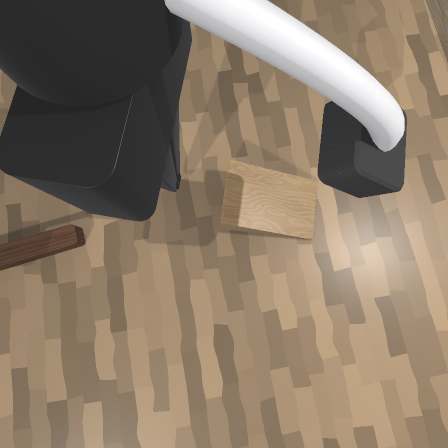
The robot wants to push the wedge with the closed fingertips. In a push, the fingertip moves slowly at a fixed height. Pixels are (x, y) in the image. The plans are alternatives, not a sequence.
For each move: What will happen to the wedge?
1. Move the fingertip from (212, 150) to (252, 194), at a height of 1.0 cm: It slides along with almost no turn.
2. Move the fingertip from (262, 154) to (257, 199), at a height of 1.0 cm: It slides along with almost no turn.
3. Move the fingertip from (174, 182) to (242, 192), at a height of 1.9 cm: It slides along with almost no turn.
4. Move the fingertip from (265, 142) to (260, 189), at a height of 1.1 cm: It slides along with almost no turn.
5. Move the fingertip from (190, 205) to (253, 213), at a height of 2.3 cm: It slides, and turns counterclockwise by about 15° (seen from above).
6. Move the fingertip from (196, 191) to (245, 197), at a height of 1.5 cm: It slides along with almost no turn.
